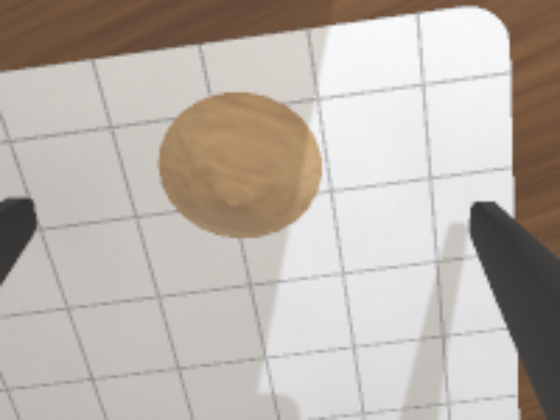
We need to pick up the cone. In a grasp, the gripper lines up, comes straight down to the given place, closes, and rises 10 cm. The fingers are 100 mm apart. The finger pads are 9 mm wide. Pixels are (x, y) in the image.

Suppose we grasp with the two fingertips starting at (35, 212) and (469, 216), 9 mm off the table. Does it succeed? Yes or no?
No
